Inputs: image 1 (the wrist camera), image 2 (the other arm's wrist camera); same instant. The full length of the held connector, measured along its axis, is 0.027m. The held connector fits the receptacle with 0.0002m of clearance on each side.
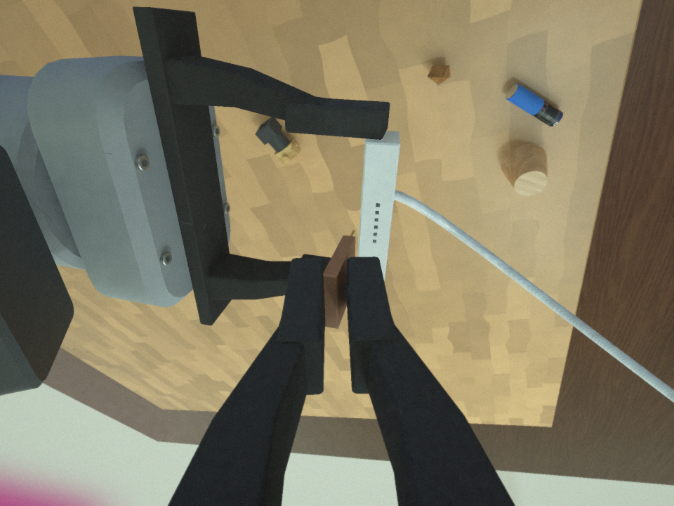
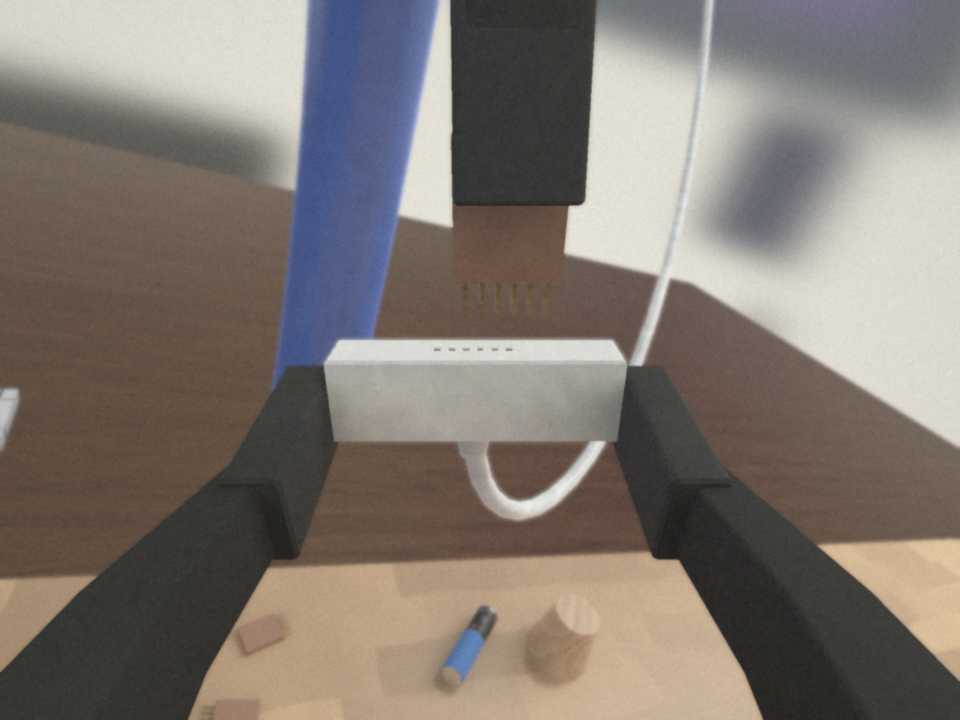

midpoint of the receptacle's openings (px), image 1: (376, 223)
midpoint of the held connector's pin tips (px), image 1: (353, 250)
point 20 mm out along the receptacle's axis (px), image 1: (373, 256)
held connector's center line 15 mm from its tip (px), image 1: (342, 276)
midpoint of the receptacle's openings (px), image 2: (473, 349)
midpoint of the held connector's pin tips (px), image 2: (505, 314)
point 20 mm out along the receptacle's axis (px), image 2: (472, 235)
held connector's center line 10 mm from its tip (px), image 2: (507, 254)
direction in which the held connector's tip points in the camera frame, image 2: [0.00, 0.84, 0.54]
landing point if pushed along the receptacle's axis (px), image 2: (504, 363)
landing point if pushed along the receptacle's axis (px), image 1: (355, 236)
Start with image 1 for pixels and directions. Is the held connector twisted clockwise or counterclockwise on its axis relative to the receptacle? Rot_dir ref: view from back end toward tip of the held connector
counterclockwise
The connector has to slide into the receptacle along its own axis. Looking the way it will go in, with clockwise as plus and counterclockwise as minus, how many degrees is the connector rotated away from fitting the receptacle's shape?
-2°
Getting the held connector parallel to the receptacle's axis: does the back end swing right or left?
right
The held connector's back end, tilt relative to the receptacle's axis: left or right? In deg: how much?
8 degrees left
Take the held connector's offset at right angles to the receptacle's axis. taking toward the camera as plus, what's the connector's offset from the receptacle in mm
-5.4 mm
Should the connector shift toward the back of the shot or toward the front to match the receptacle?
Toward the front
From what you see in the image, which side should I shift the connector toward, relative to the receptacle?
The right
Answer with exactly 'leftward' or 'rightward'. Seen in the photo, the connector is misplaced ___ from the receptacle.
leftward
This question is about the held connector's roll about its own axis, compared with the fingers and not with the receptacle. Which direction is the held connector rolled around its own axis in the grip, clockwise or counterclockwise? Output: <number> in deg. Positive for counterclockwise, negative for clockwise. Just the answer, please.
0
